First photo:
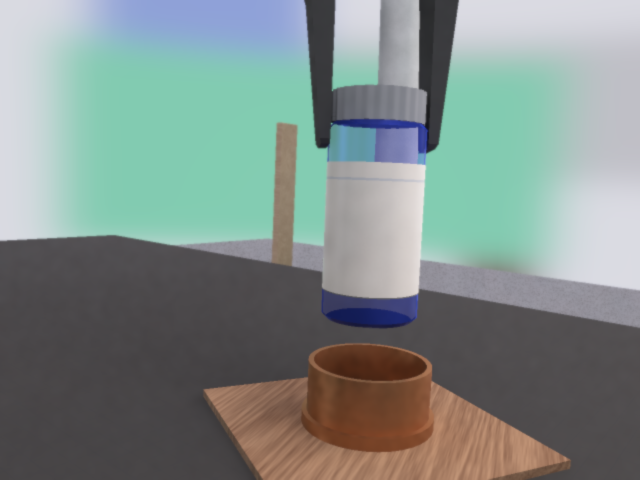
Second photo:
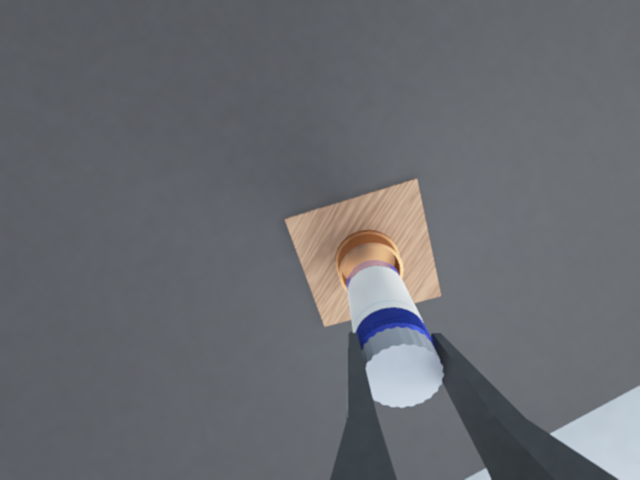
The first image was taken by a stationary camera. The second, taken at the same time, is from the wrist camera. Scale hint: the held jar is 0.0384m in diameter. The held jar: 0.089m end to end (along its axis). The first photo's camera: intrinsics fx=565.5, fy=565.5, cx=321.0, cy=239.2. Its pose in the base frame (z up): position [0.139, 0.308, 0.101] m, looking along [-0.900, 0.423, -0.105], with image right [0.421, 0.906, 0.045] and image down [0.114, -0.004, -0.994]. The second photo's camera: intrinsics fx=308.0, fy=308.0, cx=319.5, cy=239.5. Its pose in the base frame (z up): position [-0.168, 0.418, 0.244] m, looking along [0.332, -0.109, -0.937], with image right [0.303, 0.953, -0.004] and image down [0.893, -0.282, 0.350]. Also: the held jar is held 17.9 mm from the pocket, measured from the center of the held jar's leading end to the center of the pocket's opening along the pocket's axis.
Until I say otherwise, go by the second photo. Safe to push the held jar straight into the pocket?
Yes. It's lined up and straight, so slide it straight in.
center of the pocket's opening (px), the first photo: (369, 361)
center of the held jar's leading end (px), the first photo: (368, 317)
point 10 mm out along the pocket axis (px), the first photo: (371, 337)
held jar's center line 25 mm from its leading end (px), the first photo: (371, 255)
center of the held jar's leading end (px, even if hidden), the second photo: (373, 283)
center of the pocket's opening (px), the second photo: (371, 272)
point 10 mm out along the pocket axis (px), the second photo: (373, 278)
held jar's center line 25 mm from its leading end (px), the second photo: (378, 301)
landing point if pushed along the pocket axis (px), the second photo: (369, 272)
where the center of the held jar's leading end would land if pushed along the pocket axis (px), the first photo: (366, 360)
